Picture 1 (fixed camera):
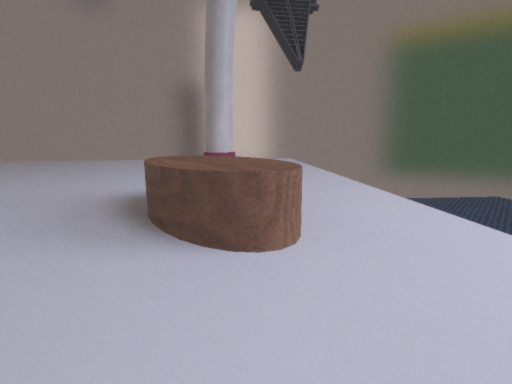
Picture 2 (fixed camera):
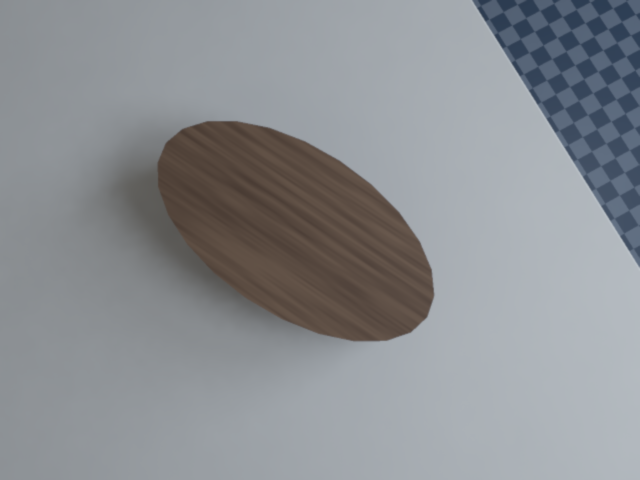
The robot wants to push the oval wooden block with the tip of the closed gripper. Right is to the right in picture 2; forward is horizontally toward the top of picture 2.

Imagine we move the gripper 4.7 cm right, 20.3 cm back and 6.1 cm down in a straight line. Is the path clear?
Yes
